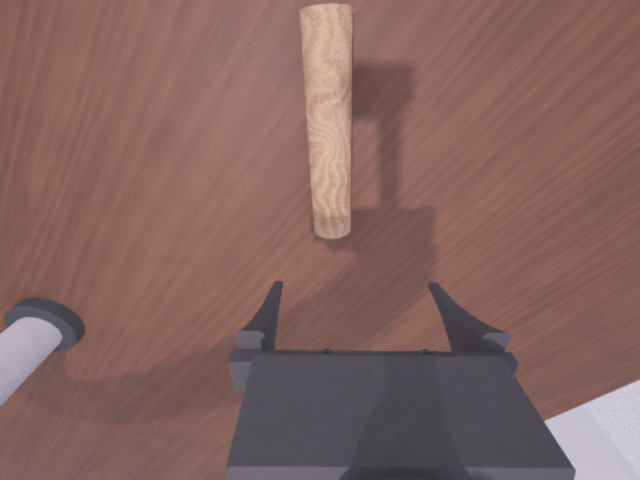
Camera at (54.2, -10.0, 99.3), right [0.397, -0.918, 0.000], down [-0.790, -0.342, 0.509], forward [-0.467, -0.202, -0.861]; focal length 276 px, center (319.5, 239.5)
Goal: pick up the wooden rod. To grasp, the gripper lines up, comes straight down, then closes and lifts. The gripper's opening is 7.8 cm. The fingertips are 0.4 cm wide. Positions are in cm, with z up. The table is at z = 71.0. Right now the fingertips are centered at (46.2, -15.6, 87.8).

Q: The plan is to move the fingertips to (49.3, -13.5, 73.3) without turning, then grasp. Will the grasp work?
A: Yes

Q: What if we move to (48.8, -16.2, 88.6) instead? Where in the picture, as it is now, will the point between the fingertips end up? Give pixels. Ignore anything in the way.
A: (394, 259)

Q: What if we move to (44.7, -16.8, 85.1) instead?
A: (357, 280)
